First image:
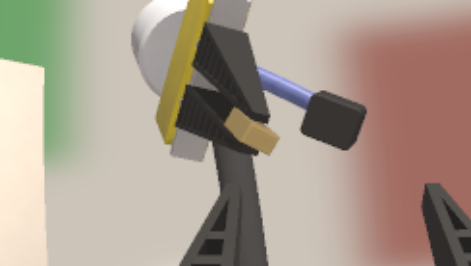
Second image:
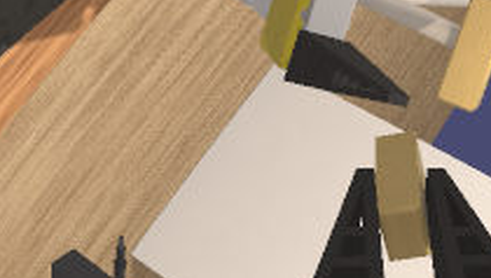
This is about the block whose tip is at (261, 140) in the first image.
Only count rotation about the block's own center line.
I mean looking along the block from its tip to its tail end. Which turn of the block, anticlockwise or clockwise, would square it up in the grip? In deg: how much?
Anticlockwise, 14°
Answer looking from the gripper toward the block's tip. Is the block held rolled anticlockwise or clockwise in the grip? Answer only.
Anticlockwise
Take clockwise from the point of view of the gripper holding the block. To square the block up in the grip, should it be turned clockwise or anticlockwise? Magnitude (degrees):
Clockwise, 14°
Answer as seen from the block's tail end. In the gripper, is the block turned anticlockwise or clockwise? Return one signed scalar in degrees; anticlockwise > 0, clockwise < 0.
14
